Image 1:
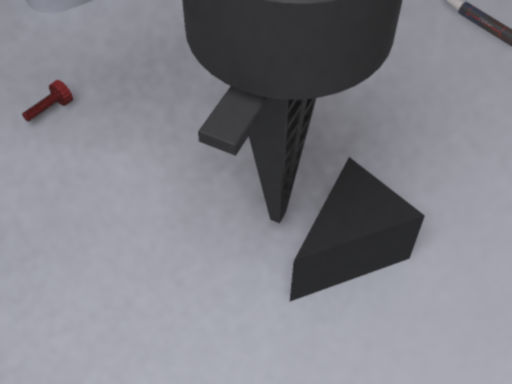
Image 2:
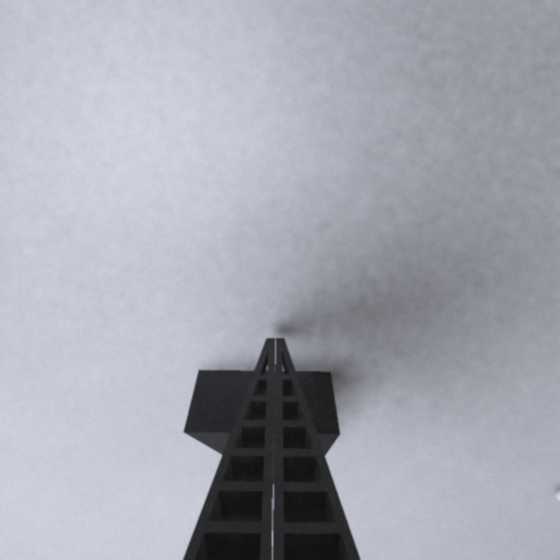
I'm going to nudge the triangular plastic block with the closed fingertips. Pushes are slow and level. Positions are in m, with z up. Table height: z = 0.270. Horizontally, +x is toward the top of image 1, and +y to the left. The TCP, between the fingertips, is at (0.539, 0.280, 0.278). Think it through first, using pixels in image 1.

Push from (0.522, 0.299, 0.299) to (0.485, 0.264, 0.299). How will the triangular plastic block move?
Center of mass: (351, 231)
Path: (239, 220) to (322, 293)
Looking along the push, its line passes 0.038 m right of the center of mass.
Pushing on the right turns it counterclockwise.
Answer: It slides, and turns counterclockwise by about 25° (seen from above).
